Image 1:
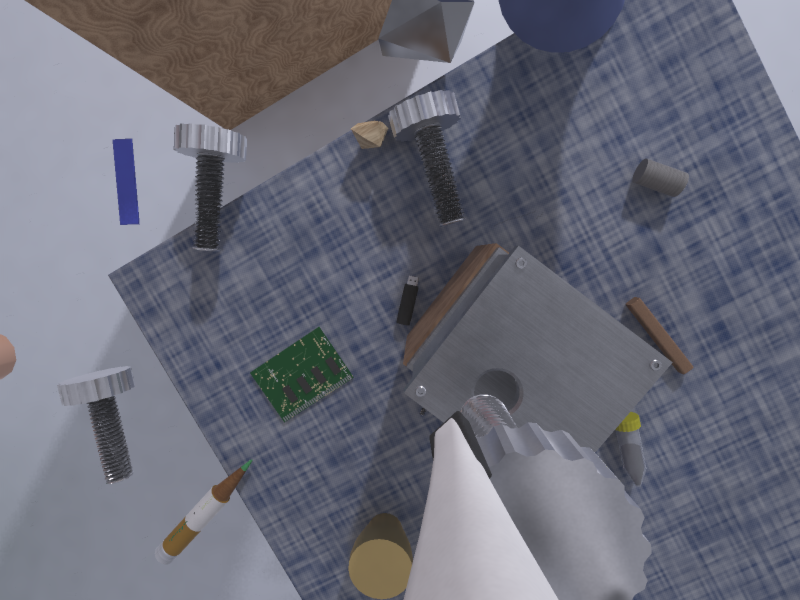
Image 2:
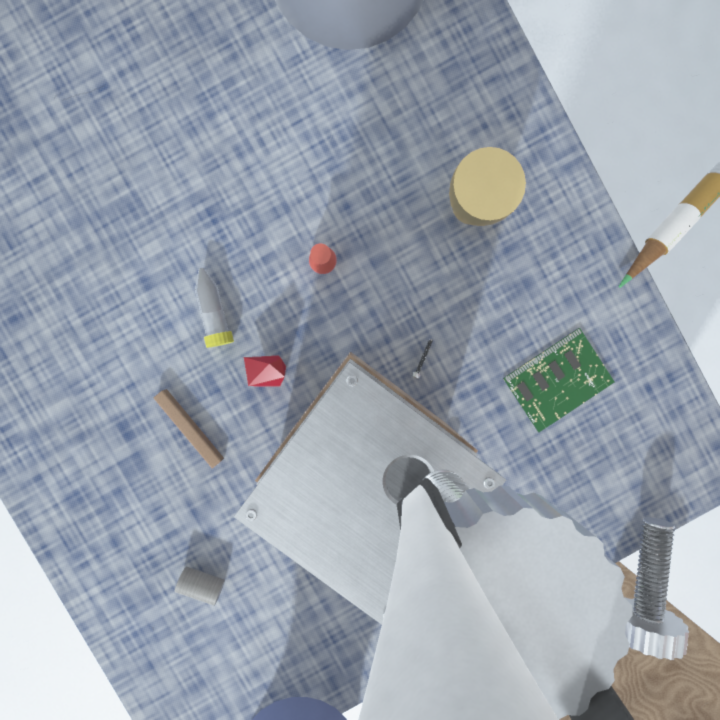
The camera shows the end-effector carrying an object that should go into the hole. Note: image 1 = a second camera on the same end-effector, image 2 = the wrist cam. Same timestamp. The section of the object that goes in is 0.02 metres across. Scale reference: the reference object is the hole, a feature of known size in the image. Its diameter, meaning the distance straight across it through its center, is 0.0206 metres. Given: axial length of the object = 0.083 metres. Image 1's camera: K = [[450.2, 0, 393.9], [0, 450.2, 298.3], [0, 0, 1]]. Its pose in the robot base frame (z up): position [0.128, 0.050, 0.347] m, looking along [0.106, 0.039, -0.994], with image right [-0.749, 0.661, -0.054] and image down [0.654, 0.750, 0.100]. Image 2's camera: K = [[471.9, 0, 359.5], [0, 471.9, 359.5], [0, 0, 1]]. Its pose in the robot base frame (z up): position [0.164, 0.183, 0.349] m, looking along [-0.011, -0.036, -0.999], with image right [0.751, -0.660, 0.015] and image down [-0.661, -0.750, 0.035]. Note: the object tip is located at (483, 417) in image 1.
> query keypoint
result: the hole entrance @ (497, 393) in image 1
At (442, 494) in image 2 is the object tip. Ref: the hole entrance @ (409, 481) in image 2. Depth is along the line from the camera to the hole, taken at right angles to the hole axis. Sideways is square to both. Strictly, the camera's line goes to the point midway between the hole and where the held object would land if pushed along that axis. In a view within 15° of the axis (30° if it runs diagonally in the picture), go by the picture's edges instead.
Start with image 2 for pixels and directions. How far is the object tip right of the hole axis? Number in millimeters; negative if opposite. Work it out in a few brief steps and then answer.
Tip at (442, 494), hole at (409, 481)
Gap along the axis ≈ 24.5 mm
Pushed straight in, it lands at (431, 476)
Its miss has a component of 22.1 px right
Scale that way ≈ 2.3 px/mm
Offset = 22.1 / 2.3 = 9.6 mm
Final answer: 9.6
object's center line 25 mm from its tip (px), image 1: (493, 443)
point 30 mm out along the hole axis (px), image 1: (510, 417)
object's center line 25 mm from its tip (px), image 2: (456, 518)
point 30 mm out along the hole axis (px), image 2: (419, 504)
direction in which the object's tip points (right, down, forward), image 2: [-0.02, -0.03, 1.00]
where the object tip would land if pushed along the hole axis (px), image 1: (475, 397)
